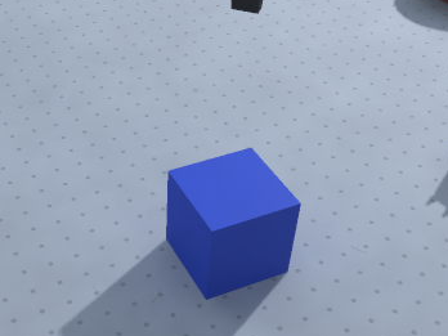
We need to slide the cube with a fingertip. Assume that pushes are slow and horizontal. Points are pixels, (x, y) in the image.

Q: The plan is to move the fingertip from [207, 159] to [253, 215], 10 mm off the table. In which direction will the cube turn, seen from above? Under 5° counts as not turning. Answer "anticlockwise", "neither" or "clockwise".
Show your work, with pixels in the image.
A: In the image, it goes mostly down.
The center of mass is at [229, 222]. Projected to the push's height, it's at [226, 242].
The push's line passes right of the center of mass.
Pushing down, right of the center of mass, turns it clockwise.
Answer: clockwise
